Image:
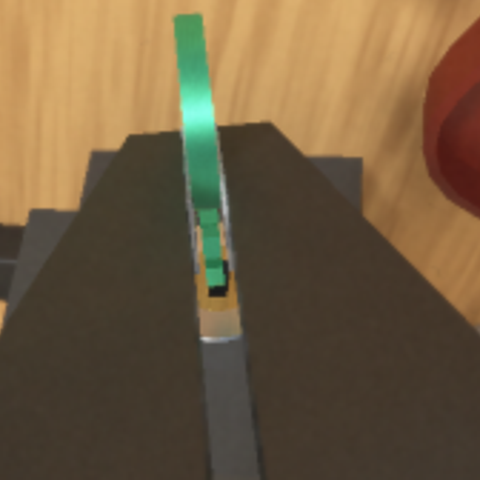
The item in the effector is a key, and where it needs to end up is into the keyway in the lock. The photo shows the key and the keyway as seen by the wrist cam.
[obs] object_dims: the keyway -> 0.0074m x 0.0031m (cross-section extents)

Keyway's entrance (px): (219, 278)
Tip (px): (215, 280)
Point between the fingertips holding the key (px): (202, 159)
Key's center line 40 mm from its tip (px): (196, 100)
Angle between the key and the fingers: 67°
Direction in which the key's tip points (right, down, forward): [0.02, 0.55, 0.83]
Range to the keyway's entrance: 20.4 cm
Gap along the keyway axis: 6.6 mm
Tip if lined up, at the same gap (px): (215, 253)
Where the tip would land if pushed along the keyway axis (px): (219, 305)
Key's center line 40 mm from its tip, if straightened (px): (184, 100)

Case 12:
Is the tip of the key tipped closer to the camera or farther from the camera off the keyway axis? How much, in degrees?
Farther, 1°

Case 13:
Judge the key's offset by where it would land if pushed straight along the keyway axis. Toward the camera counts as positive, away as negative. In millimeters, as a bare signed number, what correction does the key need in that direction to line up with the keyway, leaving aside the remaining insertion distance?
-5.2

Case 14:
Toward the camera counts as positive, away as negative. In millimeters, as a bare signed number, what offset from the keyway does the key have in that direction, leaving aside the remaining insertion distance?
5.2

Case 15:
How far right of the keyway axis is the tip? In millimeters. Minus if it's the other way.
-0.8

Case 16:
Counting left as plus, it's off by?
0.8 mm

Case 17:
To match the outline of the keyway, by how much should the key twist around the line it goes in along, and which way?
Clockwise, 11°.

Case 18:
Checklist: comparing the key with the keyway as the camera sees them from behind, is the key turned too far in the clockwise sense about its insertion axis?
No

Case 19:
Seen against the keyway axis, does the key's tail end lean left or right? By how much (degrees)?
Right, 2°
